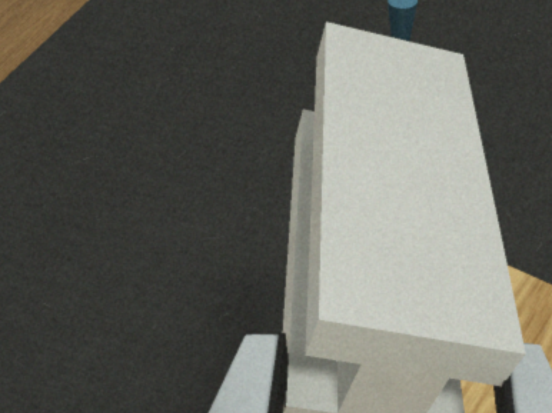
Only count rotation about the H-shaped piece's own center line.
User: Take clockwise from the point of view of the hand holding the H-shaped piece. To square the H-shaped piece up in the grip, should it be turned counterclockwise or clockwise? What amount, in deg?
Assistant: 16° counterclockwise

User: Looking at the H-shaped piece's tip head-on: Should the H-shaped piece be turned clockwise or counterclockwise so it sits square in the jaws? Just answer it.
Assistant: Clockwise
